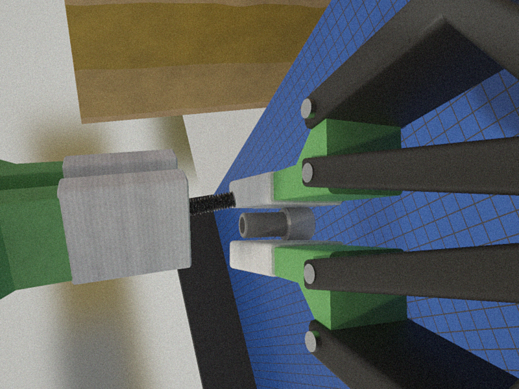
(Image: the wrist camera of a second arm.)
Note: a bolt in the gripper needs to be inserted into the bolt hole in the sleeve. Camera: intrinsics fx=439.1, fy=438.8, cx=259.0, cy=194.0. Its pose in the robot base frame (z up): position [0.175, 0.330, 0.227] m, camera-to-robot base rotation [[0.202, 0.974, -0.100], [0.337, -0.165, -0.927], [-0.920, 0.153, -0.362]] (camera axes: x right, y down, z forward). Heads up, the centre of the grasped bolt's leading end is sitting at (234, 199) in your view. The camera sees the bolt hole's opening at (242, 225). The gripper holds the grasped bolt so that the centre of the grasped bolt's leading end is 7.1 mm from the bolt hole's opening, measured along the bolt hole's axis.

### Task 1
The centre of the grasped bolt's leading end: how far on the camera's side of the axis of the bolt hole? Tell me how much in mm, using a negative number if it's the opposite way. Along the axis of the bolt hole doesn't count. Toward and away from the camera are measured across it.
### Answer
+14.9
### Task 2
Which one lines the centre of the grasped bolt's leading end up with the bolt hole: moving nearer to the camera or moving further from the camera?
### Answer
Further
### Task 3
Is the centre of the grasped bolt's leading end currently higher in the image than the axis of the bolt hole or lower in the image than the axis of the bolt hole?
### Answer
Higher
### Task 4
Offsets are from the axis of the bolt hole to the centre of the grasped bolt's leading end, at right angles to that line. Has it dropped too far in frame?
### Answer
No
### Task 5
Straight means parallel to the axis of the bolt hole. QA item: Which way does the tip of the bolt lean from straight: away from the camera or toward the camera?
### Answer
The tip leans 9° toward the camera.
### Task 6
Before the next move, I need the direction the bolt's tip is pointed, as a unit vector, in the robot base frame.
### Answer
[-0.01, 0.17, -0.99]
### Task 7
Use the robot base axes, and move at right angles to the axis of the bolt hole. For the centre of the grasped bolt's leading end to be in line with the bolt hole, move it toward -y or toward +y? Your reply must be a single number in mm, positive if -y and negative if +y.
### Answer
+15.8
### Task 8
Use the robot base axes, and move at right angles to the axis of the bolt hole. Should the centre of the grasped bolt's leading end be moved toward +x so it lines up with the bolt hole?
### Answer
Yes
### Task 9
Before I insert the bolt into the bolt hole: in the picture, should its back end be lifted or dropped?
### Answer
Lifted
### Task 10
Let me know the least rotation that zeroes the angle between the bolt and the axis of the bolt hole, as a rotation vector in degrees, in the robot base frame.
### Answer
[-10, -9, -1]
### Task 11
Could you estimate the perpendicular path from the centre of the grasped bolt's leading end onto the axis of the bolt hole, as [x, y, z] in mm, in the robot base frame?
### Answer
[6.1, -15.8, 0.9]
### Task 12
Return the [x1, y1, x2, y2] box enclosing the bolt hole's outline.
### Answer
[239, 217, 244, 233]
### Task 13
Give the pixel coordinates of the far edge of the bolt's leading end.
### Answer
(232, 199)
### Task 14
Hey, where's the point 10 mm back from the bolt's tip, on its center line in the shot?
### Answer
(199, 205)
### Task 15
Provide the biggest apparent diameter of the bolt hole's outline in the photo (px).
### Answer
17 px
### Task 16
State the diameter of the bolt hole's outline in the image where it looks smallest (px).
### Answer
5 px
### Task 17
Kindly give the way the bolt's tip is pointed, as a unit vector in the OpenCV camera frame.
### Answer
[0.96, -0.19, 0.20]
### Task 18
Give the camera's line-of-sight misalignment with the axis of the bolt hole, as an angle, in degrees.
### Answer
72 degrees
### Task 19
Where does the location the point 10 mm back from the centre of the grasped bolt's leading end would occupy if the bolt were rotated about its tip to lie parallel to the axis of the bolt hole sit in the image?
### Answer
(199, 199)
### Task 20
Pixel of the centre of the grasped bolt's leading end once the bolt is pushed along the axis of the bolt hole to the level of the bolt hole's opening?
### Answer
(257, 198)
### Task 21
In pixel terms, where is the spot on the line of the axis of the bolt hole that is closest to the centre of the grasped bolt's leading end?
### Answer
(221, 226)
